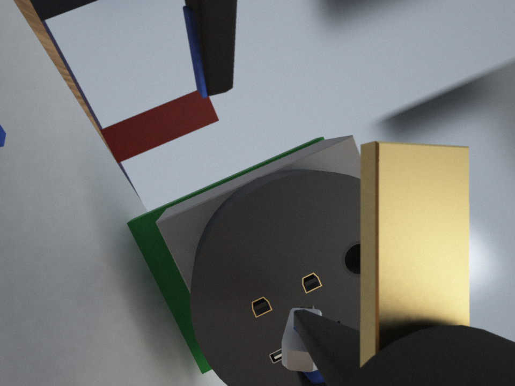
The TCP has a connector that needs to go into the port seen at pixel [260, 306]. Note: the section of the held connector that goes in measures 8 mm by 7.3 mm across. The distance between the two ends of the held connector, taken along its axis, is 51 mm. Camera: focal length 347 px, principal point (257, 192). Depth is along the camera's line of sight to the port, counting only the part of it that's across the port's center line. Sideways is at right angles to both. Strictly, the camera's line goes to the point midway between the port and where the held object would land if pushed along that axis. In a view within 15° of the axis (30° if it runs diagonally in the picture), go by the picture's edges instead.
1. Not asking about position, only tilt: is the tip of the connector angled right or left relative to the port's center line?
right
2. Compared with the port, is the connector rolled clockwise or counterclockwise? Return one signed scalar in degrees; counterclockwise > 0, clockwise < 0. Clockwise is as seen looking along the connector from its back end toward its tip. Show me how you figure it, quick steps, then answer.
Across its tip, its midline runs from (298, 310) to (315, 311)
Matched to the port, that would run from (299, 314) to (314, 308)
So it's rolled about 23° clockwise
Final answer: -23
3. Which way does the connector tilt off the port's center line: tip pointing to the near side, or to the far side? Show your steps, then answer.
Tip at (306, 311)
50 mm back along its center line: (300, 359)
If it were straight, that would be at (349, 375)
The difference has a component of 32.2 px to the near side
At about 2.71 px/mm, that's 32.2 / 2.71 = 11.9 mm
Its back end leans asin(11.9 / 50) = 14° that way, so its tip points to the far side
Final answer: far side
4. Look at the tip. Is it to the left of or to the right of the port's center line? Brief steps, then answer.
Tip at (306, 311), port at (260, 306)
Gap along the axis ≈ 17.5 mm
Pushed straight in, it lands at (297, 296)
Its miss has a component of 37.0 px right
Scale that way ≈ 1.92 px/mm
Offset = 37.0 / 1.92 = 19.3 mm
Final answer: right
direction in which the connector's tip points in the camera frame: [0.18, 0.01, 0.98]
